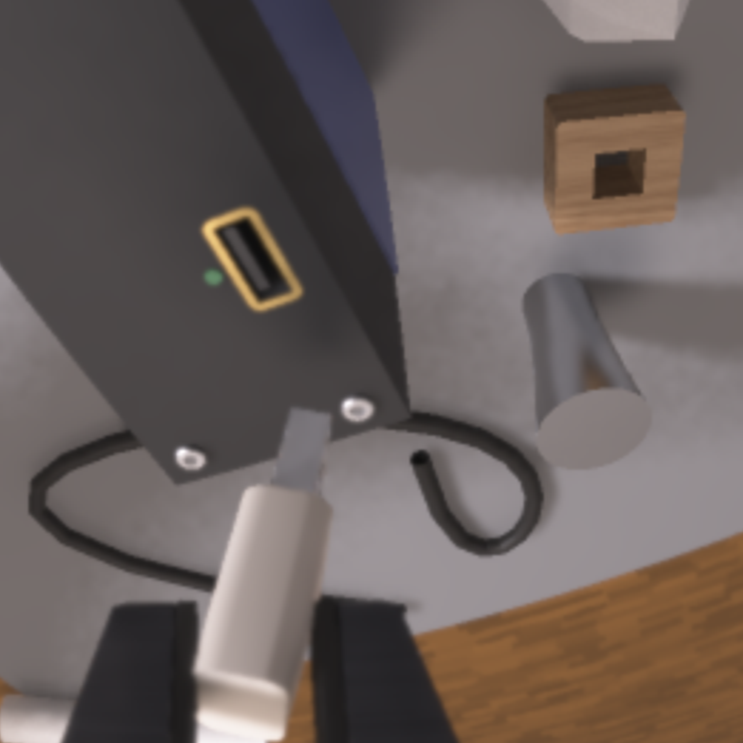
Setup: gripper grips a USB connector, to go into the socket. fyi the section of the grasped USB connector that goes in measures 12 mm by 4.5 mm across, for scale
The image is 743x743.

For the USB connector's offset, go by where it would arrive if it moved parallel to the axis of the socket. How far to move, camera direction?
14 mm toward the camera.
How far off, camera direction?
14 mm too far from the camera.
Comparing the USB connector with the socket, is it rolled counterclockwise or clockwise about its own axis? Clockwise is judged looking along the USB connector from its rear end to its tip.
Clockwise
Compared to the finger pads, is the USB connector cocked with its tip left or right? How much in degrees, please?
Right, 14°
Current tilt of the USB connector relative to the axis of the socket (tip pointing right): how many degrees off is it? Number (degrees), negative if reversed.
+10
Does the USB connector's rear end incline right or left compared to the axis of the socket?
Left
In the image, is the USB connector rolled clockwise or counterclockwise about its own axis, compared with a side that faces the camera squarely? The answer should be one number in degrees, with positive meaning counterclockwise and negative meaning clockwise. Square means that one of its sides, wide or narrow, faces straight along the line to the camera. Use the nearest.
+5
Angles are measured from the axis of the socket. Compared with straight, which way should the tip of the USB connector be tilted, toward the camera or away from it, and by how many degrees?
Away from the camera, 5°
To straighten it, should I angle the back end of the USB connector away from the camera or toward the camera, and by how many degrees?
Toward the camera, 5 degrees
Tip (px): [309, 442]
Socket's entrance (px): [253, 261]
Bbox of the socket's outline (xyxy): [210, 214, 294, 304]
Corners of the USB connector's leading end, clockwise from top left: [291, 405], [332, 412], [325, 476], [287, 469]
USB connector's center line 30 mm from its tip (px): [247, 683]
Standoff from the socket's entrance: 15 mm
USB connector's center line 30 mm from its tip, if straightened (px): [306, 678]
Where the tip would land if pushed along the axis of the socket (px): [309, 352]
